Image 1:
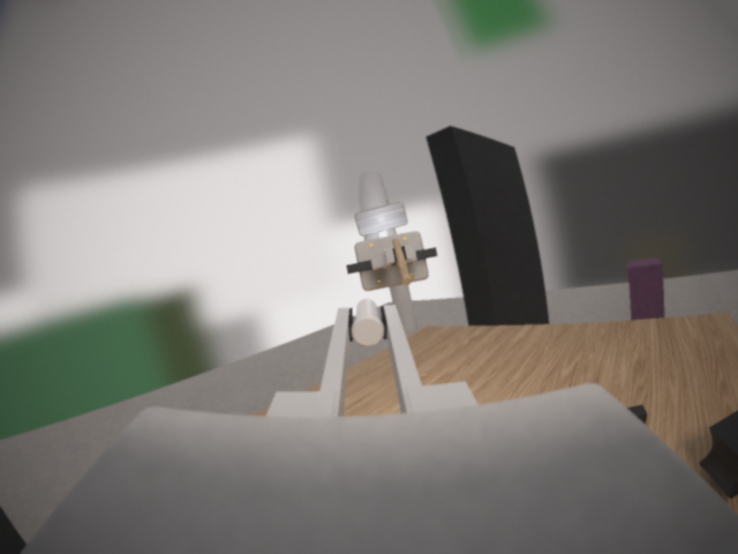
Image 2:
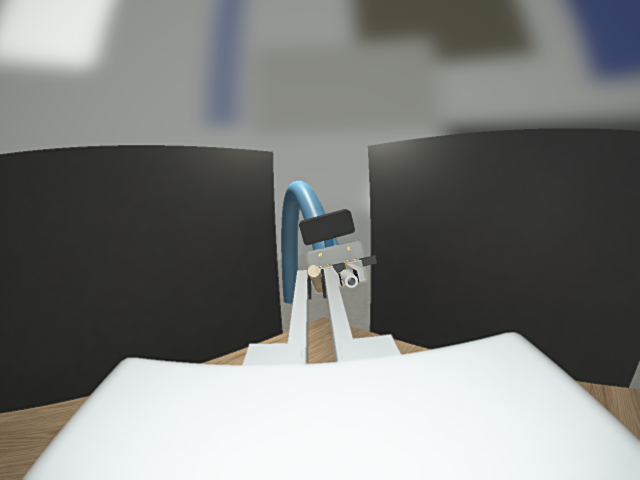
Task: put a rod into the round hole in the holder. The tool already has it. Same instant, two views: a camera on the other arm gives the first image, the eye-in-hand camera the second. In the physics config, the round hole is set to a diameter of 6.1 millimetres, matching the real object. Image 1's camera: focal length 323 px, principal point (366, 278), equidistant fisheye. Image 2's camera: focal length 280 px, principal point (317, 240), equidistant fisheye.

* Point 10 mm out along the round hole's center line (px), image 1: (366, 302)
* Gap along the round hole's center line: 30 mm

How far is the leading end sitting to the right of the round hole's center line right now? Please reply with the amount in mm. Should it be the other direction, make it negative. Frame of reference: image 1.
+24
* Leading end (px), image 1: (406, 281)
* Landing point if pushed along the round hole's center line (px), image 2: (318, 282)
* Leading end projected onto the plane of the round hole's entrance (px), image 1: (415, 296)
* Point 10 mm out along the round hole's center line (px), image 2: (353, 283)
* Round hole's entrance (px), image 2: (351, 281)
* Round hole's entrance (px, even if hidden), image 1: (366, 308)
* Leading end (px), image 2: (319, 288)
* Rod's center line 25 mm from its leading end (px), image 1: (401, 262)

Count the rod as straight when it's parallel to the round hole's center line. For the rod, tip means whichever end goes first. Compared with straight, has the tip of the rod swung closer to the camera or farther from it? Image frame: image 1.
farther

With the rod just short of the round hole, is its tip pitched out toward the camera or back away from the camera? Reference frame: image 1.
Back away from the camera
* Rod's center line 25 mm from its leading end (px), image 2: (317, 282)

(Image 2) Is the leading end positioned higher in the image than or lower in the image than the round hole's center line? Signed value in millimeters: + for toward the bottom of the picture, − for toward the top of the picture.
0

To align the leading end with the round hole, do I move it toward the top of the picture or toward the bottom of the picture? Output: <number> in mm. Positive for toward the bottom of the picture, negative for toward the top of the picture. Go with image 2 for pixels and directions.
0

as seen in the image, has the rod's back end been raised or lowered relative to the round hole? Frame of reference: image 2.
it's been raised.

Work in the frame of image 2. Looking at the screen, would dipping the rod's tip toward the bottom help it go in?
No
